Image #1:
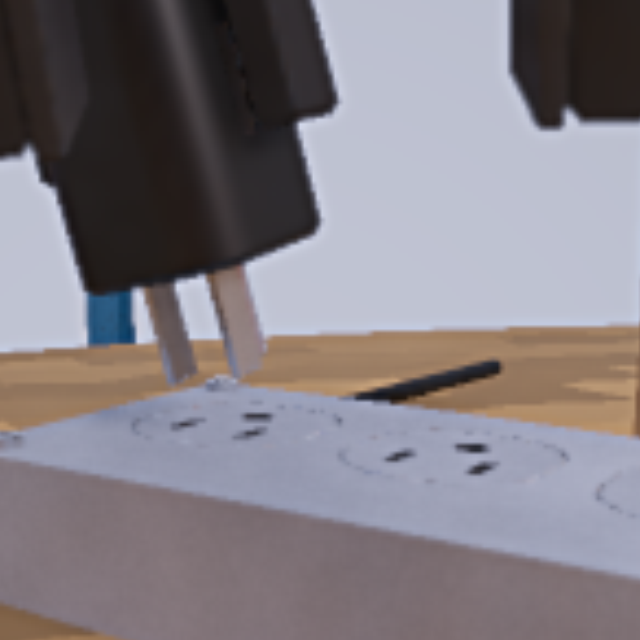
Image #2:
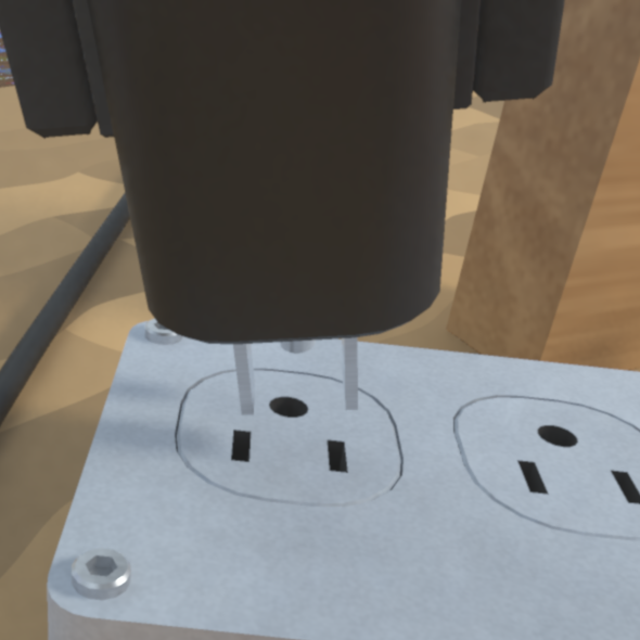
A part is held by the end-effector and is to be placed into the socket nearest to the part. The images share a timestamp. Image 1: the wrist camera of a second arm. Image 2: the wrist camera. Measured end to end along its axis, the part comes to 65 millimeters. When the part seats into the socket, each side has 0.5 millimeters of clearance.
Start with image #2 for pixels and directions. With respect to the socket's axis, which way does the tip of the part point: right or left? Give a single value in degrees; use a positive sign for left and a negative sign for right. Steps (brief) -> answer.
Tip at x=298, y=372
30 mm back along its center line: x=284, y=154
If it were straight, that would be at x=335, y=138
The difference has a component of 46.5 px left
At about 9.18 px/mm, that's 46.5 / 9.18 = 5.1 mm
Its top leans asin(5.1 / 30) = 10° that way, so its tip points right
So: -10

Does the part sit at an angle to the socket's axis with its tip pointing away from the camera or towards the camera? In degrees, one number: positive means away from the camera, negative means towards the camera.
11

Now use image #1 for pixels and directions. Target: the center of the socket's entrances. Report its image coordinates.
x=236, y=423

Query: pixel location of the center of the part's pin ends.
x=233, y=366

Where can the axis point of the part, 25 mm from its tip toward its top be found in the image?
x=193, y=215

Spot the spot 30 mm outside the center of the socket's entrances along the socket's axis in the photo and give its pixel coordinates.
x=236, y=237

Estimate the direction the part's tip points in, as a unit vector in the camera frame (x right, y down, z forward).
[0.25, 0.92, 0.31]

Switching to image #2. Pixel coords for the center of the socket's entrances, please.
x=288, y=429

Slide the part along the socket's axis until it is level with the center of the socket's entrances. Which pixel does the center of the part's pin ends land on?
x=288, y=432

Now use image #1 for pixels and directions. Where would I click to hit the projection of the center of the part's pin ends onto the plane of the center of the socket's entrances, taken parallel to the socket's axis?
x=233, y=423

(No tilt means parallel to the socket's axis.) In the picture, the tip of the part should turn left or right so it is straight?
left

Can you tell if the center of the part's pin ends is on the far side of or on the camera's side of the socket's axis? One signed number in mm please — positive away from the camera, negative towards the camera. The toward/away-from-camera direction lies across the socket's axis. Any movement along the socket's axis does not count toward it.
-0.6

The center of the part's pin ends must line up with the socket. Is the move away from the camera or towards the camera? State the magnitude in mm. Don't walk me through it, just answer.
0.6 mm away
